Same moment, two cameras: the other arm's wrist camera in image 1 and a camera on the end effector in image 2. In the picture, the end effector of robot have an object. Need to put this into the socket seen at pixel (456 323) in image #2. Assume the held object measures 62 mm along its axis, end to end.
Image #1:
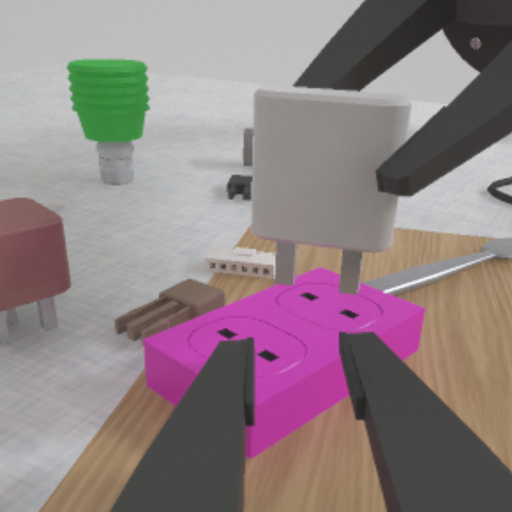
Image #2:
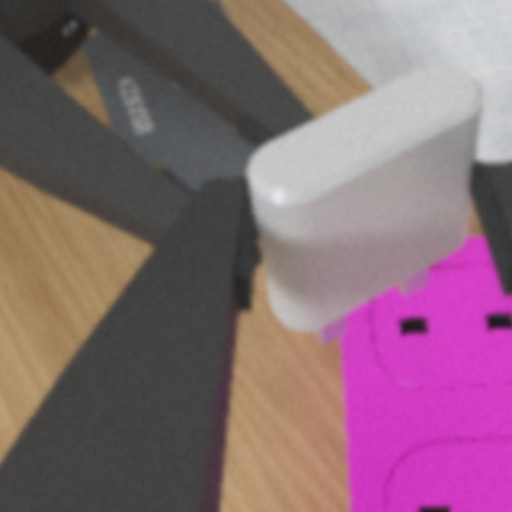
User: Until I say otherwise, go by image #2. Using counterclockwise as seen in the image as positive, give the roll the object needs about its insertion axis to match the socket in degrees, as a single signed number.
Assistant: -29.7

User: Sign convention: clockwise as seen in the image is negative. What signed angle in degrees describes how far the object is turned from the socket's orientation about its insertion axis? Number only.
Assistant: 29.7

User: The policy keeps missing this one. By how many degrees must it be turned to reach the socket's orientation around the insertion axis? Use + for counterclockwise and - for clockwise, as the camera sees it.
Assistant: -29.7°

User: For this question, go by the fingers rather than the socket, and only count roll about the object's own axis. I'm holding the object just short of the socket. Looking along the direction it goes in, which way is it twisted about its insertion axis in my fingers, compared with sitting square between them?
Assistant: Counterclockwise

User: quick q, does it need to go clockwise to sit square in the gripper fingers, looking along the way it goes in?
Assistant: yes

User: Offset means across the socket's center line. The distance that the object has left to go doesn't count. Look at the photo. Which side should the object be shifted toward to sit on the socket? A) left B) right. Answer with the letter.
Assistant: B

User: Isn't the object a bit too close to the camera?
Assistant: Yes

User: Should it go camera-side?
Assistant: No.
